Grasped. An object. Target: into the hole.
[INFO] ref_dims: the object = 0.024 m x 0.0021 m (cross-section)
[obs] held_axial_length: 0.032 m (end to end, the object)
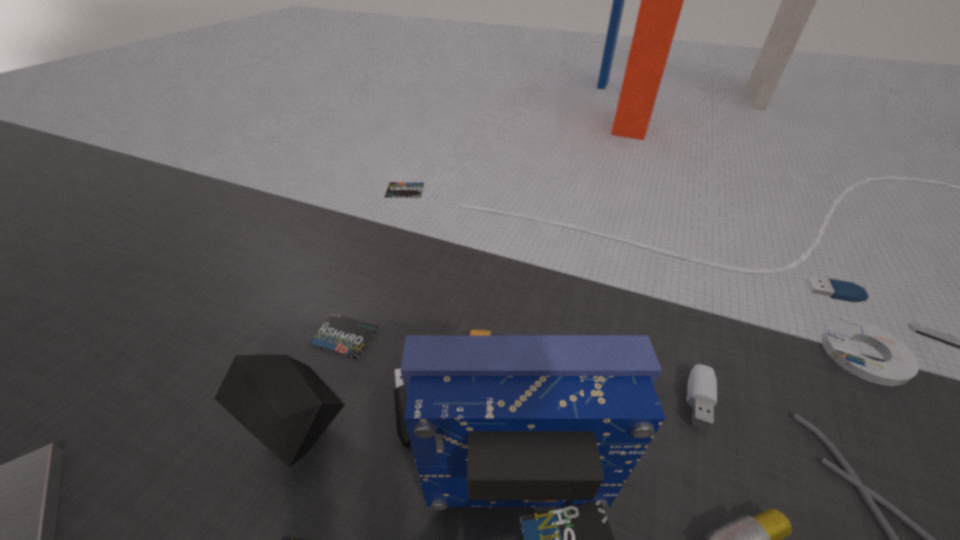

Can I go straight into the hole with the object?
No. Swing the object's rear end 9° left, pivoting on its leading end. Move the object 7 mm left and 5 mm to the near side. Then push it straight in.
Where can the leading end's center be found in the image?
(560, 508)
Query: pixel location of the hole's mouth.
(533, 490)
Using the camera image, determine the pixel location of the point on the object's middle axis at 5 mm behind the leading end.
(565, 528)
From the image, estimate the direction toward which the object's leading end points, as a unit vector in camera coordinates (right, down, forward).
[-0.16, -0.66, 0.73]
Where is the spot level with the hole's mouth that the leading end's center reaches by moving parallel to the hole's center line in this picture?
(558, 495)
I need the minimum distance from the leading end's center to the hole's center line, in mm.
9
